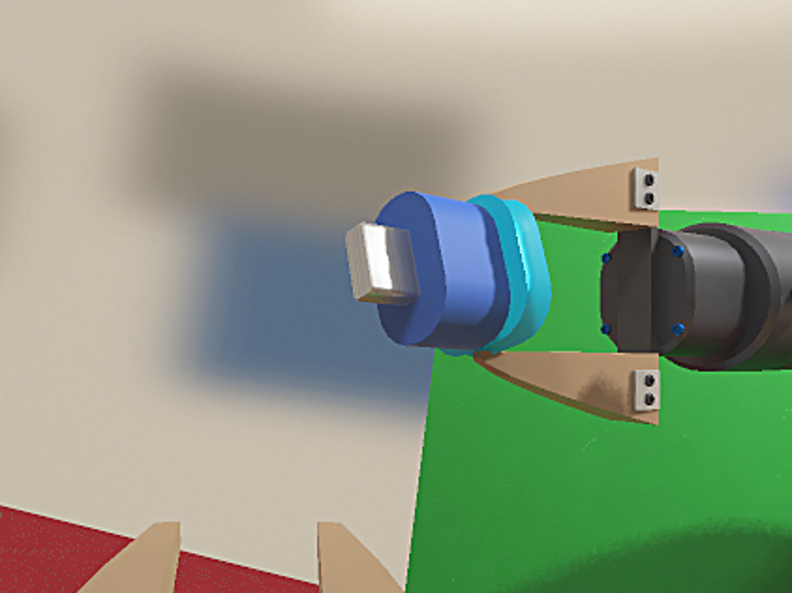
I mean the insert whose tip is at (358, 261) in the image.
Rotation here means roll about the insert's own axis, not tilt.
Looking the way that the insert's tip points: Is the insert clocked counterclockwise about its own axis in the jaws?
no
